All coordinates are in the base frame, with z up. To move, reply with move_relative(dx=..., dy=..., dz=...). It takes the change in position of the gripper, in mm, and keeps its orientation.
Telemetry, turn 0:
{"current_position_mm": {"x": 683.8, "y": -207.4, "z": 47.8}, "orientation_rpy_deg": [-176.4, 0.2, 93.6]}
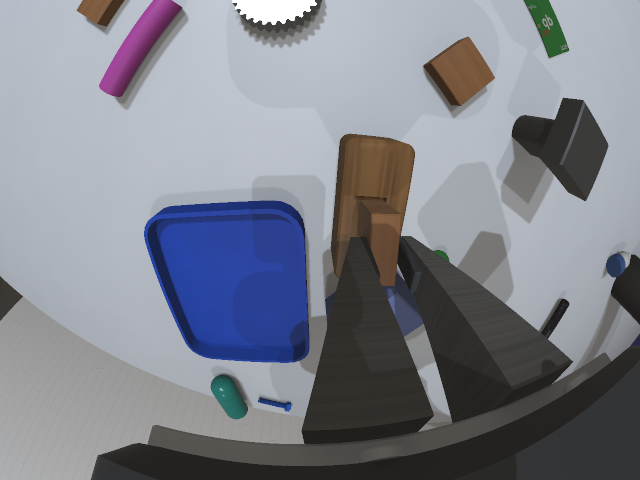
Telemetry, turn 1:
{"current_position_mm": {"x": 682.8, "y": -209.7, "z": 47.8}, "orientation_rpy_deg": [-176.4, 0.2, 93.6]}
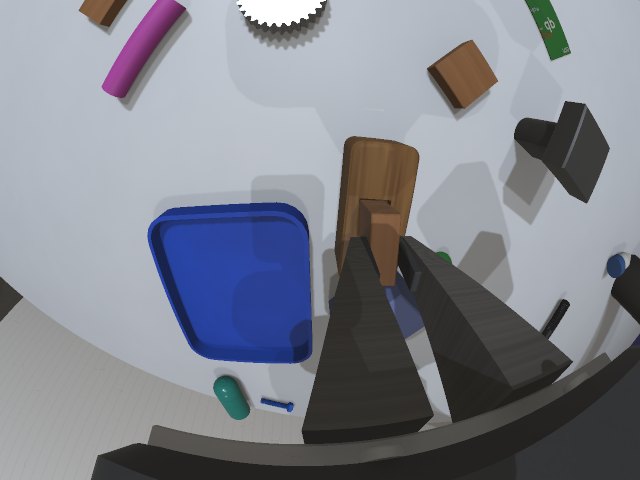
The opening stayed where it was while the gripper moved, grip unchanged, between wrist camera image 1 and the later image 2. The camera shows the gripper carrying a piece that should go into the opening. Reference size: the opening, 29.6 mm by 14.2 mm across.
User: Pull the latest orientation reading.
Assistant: [-176.4, 0.2, 93.6]
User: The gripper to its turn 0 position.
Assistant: move_relative(dx=1.0, dy=2.3, dz=0.0)
